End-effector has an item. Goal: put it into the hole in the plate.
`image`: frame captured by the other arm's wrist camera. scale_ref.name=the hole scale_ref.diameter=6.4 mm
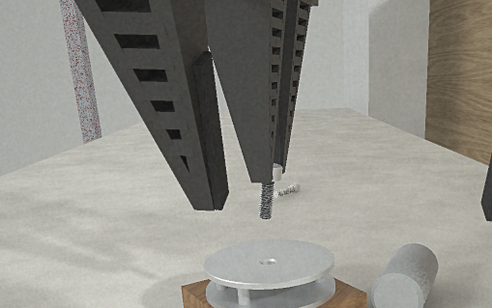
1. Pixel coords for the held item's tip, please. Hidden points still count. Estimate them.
(264, 218)
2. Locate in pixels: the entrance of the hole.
(267, 261)
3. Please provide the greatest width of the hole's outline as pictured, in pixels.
14
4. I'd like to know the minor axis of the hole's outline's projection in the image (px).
5
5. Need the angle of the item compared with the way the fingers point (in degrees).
9
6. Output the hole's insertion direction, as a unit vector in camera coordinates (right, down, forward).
[0.02, 0.95, 0.32]
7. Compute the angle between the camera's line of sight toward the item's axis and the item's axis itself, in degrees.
72
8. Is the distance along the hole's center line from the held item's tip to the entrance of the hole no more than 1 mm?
No
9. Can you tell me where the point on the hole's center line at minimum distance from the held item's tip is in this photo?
(265, 218)
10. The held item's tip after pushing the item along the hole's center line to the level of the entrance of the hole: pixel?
(267, 261)
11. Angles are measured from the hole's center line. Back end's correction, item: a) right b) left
b
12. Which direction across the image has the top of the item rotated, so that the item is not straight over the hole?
Right
